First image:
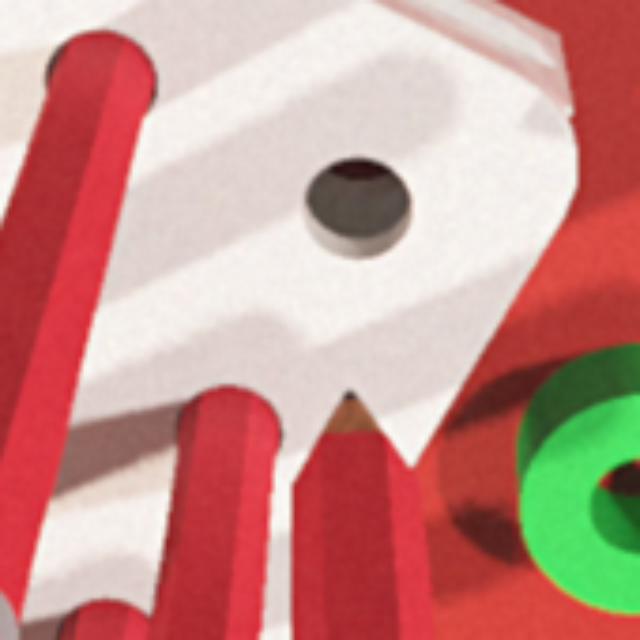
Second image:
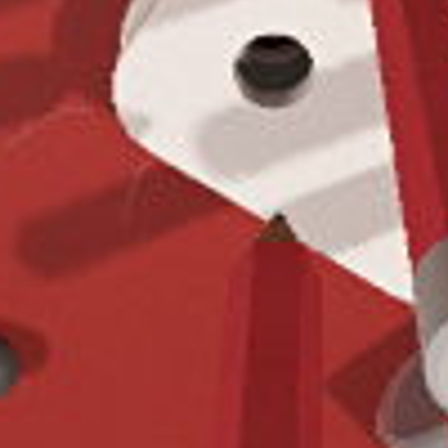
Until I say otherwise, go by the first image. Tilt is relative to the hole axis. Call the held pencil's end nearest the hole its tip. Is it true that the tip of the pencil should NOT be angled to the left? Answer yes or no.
yes
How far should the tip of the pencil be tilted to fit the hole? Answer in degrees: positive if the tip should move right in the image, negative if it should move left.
+2°
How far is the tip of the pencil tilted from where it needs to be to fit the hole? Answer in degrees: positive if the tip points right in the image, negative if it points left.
-2°
